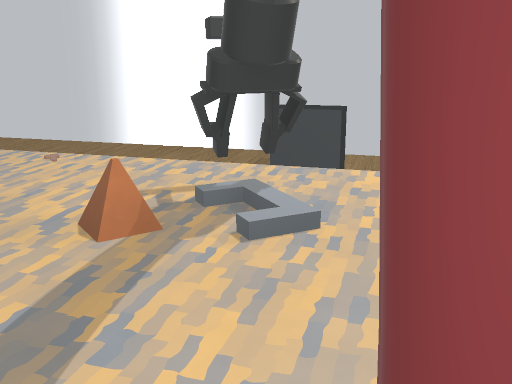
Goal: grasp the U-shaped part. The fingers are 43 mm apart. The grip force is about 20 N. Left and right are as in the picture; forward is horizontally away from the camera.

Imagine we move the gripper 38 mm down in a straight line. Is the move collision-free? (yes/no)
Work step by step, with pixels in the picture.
Path of the gripper's tip: [243, 150] to [244, 185]
Height above the table: 48 mm to 9 mm
After 28 mm, a finger hits the U-shaped part at [218, 183].
Answer: no
